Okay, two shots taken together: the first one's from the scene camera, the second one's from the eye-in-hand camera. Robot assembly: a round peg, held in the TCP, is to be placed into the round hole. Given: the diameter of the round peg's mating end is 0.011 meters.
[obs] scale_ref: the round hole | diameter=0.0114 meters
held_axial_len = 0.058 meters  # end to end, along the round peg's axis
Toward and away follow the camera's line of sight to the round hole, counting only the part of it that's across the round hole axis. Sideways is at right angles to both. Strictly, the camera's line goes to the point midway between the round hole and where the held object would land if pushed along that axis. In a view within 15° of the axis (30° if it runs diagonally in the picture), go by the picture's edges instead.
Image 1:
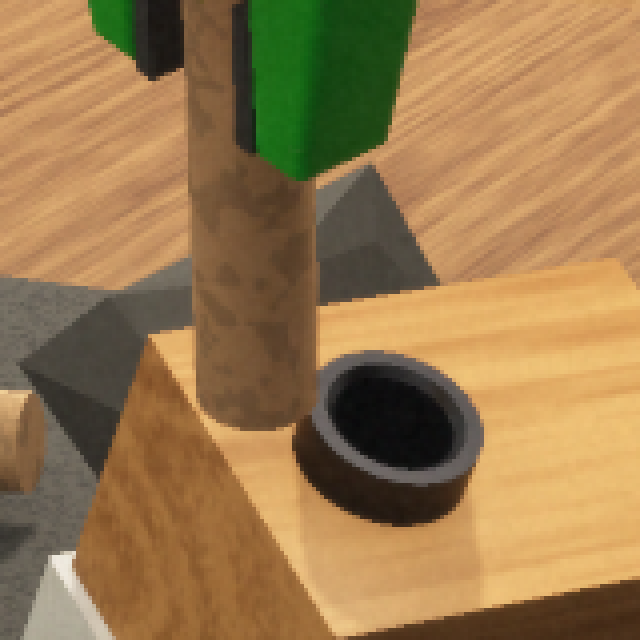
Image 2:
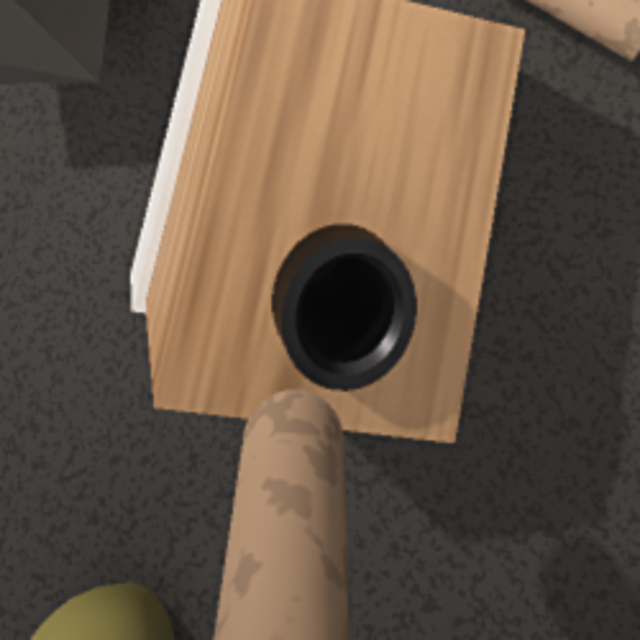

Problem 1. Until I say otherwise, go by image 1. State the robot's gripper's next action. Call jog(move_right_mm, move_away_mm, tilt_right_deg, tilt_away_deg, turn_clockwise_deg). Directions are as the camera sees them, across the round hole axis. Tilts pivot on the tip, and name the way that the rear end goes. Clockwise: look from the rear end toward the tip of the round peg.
jog(12.5, 5.6, 16, -2, 0)
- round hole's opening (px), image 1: (396, 416)
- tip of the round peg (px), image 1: (257, 392)
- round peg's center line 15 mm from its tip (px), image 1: (254, 257)
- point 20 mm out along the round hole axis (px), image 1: (457, 260)
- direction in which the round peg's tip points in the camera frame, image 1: [-0.08, 0.70, 0.71]
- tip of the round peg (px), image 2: (293, 440)
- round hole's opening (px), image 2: (350, 313)
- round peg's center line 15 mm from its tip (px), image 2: (286, 558)
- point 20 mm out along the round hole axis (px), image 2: (411, 399)
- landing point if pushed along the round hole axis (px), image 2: (290, 432)
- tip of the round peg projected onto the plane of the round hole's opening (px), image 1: (252, 405)
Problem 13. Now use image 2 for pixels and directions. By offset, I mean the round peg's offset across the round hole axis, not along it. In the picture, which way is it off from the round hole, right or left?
left
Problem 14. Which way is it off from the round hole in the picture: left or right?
Left
